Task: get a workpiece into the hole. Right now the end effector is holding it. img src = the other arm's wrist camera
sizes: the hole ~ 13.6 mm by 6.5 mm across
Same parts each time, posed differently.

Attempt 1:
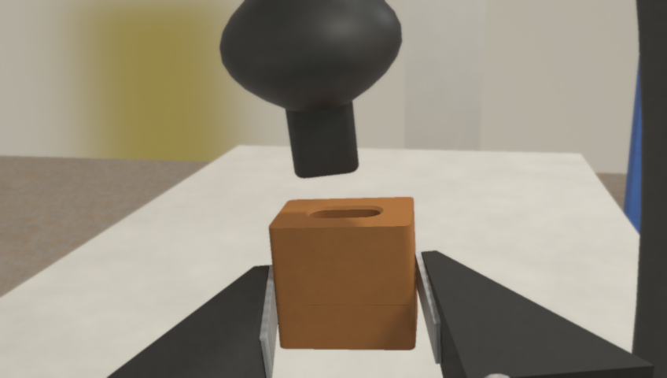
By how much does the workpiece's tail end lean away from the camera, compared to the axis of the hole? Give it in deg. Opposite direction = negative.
-13
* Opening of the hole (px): (344, 211)

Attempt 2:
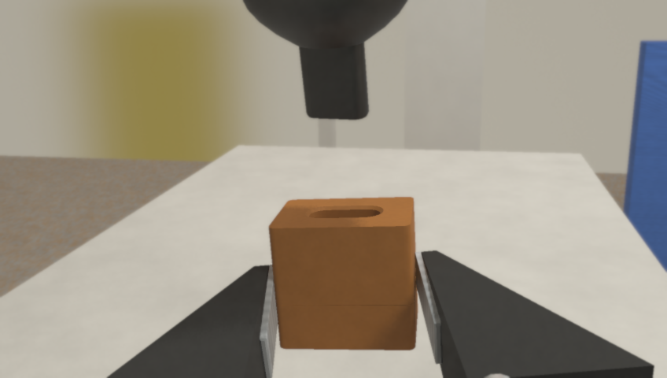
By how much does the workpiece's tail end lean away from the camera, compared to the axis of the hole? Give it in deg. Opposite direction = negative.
-11
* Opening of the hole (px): (344, 211)

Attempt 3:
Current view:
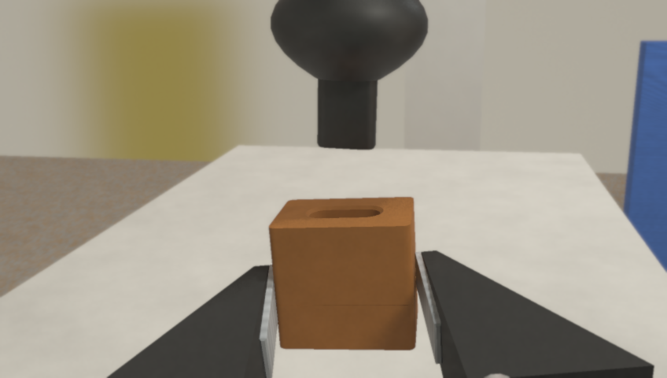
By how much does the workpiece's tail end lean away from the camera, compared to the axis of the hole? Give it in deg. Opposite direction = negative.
-1
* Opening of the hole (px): (344, 211)

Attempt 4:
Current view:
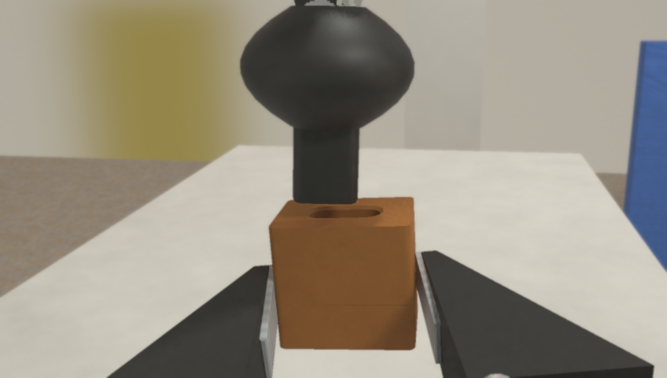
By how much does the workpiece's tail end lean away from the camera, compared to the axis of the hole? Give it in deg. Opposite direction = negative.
+1
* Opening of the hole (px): (344, 211)

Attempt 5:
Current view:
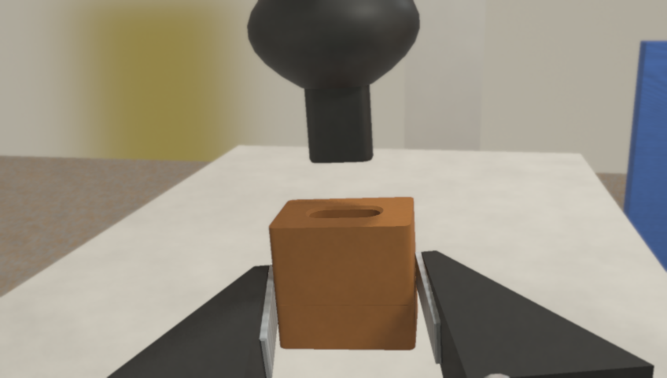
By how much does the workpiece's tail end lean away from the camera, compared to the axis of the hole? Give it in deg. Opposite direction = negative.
0
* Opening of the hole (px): (344, 211)

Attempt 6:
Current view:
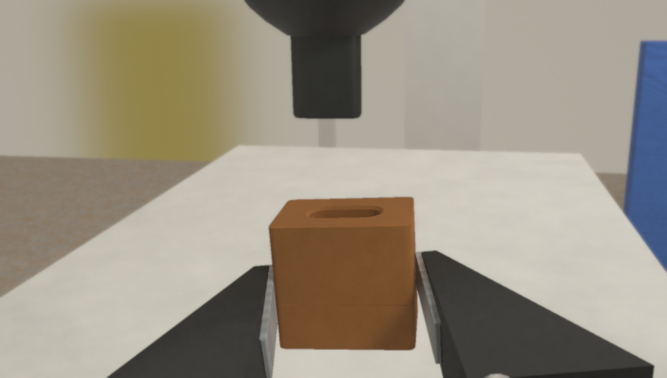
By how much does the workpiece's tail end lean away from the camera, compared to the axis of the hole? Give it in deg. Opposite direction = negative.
-1
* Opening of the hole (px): (344, 211)

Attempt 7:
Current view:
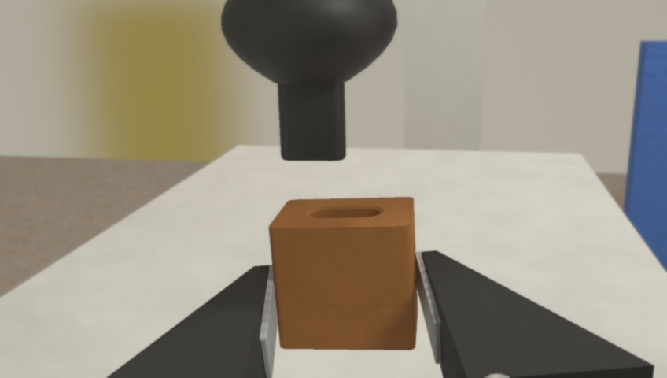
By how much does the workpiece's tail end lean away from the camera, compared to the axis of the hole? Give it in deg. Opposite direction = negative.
0
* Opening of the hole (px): (344, 211)

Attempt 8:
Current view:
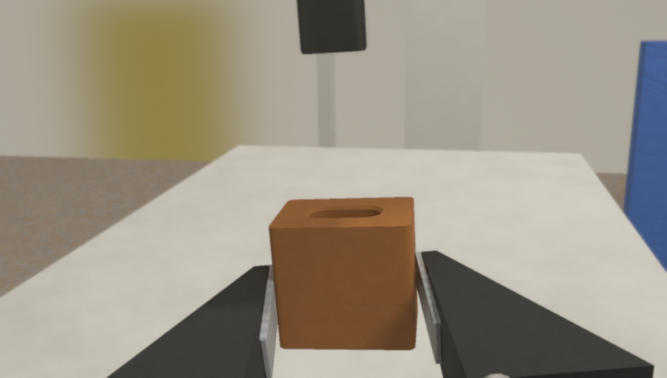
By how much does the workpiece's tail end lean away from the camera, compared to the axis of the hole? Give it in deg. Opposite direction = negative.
0
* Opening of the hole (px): (344, 211)
